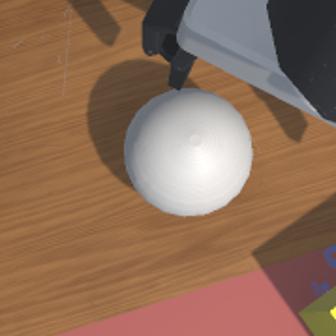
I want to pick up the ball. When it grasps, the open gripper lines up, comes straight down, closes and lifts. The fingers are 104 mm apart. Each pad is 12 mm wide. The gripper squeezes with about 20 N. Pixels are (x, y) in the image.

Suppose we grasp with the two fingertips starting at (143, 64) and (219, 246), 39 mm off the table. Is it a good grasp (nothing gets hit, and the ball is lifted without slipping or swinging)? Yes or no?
Yes
